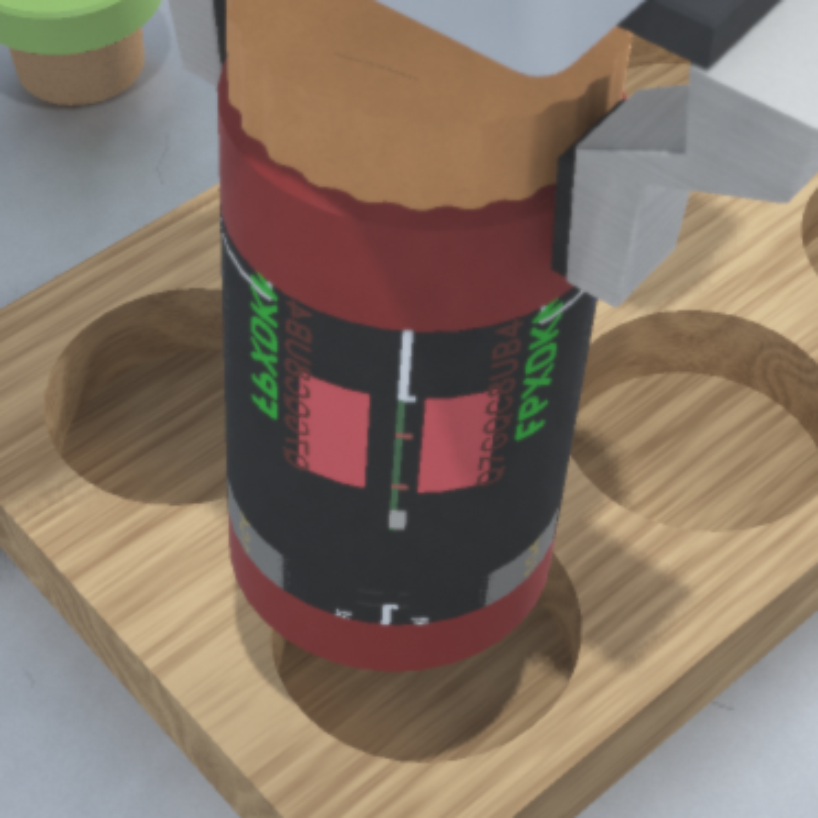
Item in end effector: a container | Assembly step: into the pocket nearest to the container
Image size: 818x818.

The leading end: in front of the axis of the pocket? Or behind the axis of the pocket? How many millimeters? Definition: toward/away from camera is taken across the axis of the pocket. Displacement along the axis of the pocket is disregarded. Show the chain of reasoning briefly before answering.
Leading end at (390,546), pocket at (425,622)
Gap along the axis ≈ 21.9 mm
Pushed straight in, it lands at (392,621)
Its miss has a component of 2.1 px away from the viewer
Scale that way ≈ 5.08 px/mm
Offset = 2.1 / 5.08 = 0.4 mm
Answer: Behind, 0.4 mm
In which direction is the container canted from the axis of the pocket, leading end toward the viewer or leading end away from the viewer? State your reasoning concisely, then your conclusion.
If it were straight, the container would be seen about 35° from end-on
It's seen about 39° from end-on
Its rear end leans 39 - 35 = 4° away from the viewer, so its leading end points toward the viewer
Answer: Toward
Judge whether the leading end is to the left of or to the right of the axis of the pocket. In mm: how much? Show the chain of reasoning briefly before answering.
Leading end at (390,546), pocket at (425,622)
Gap along the axis ≈ 21.9 mm
Pushed straight in, it lands at (392,621)
Its miss has a component of 33.0 px to the left
Scale that way ≈ 5.97 px/mm
Offset = 33.0 / 5.97 = 5.5 mm
Answer: Left, 5.5 mm
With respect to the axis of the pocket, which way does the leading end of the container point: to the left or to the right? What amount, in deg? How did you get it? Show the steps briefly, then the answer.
Leading end at (390,546)
50 mm back along its center line: (407,318)
If it were straight, that would be at (382,336)
The difference has a component of 24.8 px to the right
At about 7.26 px/mm, that's 24.8 / 7.26 = 3.4 mm
Its rear end leans asin(3.4 / 50) = 4° that way, so its leading end points to the left
Answer: Left, 4 degrees
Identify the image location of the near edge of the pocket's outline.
(430,762)
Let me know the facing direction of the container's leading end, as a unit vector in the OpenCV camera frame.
[-0.07, 0.70, 0.72]
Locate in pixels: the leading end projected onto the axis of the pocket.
(425,547)
